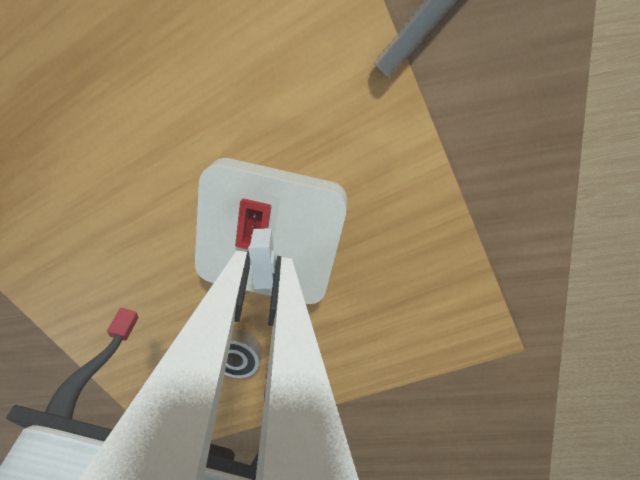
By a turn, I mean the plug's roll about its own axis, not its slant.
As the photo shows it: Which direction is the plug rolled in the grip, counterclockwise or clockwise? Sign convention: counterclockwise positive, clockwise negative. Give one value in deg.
13
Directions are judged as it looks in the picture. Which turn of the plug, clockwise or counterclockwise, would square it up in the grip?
Clockwise
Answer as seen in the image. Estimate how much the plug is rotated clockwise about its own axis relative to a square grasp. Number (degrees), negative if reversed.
-13
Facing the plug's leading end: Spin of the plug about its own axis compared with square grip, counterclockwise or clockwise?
Clockwise
